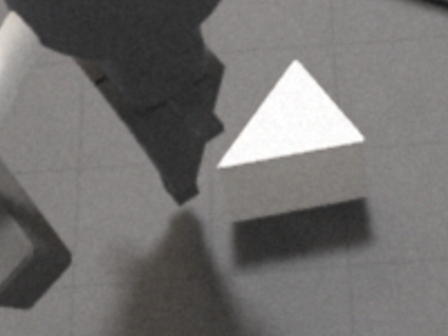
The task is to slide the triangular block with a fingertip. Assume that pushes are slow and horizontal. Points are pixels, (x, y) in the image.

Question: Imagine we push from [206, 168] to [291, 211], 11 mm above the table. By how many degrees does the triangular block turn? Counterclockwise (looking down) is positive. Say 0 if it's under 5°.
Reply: 57
